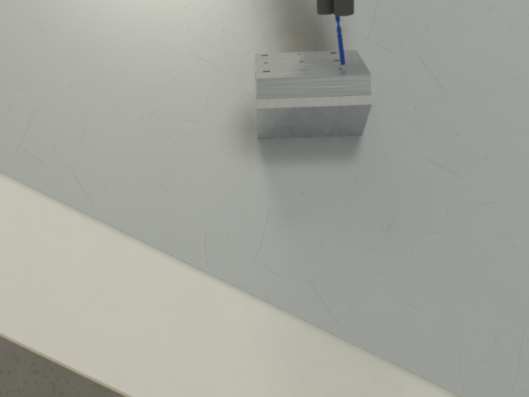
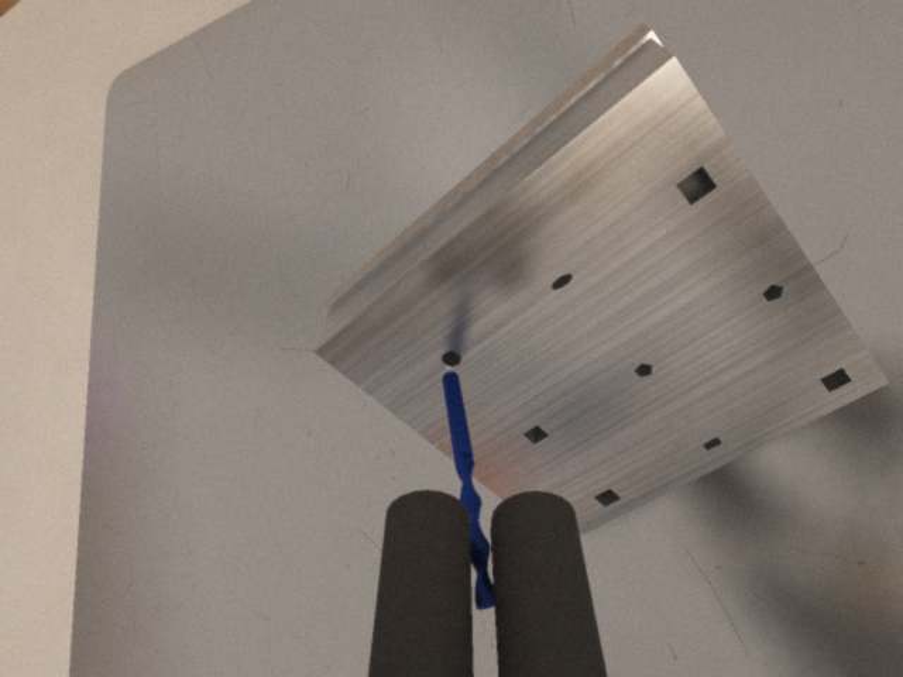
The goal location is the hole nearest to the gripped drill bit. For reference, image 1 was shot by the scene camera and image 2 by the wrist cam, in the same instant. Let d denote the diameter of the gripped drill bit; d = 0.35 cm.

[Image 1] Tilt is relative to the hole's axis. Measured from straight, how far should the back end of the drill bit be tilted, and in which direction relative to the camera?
4°, toward the camera
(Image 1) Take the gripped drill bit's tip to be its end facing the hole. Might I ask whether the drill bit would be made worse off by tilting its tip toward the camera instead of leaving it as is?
Yes
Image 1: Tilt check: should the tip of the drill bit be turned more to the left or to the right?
left
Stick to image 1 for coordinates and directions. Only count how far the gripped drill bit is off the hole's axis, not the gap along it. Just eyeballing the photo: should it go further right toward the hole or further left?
It should go further left.
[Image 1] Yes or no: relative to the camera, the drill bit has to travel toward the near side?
Yes
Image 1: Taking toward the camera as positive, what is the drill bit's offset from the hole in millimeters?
-1.8 mm
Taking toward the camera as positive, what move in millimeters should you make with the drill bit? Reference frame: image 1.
1.8 mm
